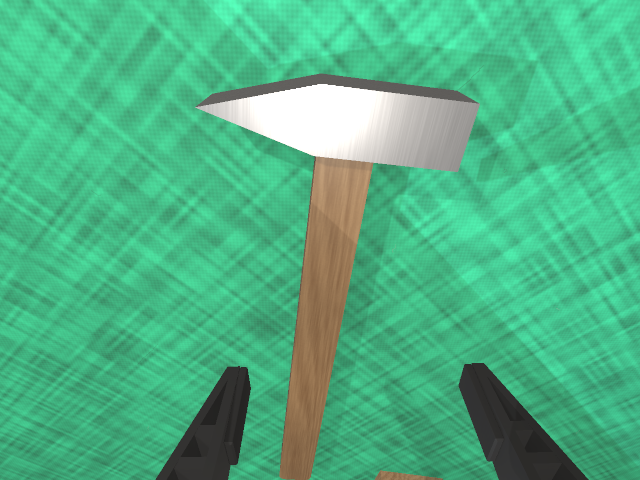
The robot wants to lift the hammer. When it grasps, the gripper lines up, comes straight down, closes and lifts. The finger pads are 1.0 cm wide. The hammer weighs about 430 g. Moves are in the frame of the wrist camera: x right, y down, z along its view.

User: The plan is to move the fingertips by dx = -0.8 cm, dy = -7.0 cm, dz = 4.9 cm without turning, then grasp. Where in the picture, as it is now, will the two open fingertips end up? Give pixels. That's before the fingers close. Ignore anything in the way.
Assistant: [253, 175] and [400, 173]

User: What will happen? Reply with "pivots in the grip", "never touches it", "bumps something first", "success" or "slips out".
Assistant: success

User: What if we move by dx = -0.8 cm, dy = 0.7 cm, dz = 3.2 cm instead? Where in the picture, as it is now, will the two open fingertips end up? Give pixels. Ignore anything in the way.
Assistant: [243, 364] and [407, 361]

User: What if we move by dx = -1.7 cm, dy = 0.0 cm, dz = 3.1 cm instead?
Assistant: [220, 347] and [386, 345]
